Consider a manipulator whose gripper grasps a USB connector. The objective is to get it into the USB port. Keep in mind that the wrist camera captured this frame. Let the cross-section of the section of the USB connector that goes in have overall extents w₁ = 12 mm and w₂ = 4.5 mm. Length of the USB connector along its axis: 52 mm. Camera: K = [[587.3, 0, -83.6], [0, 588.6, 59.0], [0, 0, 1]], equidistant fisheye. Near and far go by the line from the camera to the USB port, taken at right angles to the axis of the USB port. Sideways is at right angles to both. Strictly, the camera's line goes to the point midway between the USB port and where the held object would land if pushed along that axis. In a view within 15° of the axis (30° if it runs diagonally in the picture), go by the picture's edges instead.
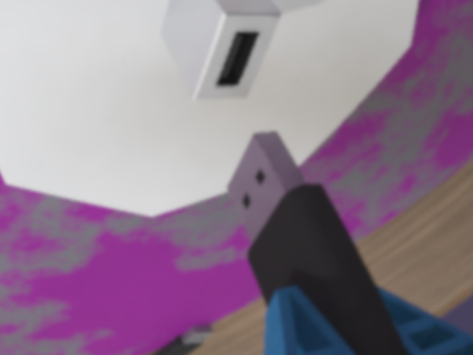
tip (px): (250, 159)

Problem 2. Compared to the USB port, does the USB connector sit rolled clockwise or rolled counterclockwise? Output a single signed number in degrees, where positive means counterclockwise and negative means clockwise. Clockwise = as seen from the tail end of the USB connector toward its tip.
-0.8
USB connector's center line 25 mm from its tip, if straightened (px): (312, 304)
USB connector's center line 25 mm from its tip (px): (319, 300)
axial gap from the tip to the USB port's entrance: 23.0 mm
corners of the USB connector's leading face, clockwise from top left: (252, 131), (277, 129), (248, 184), (225, 187)

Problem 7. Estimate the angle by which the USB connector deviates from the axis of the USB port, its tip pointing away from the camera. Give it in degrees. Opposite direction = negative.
0.7
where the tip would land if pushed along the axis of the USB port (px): (200, 61)
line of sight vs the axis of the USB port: 48.7 degrees

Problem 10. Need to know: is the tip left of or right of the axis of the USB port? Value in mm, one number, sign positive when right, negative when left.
-6.0

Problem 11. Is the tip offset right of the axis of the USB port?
no
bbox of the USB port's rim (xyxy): [215, 31, 260, 86]
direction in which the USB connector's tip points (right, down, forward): [-0.02, -0.61, 0.79]
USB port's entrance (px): (237, 59)
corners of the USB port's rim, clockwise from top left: (236, 31), (260, 31), (238, 85), (215, 86)
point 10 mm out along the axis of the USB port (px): (259, 97)
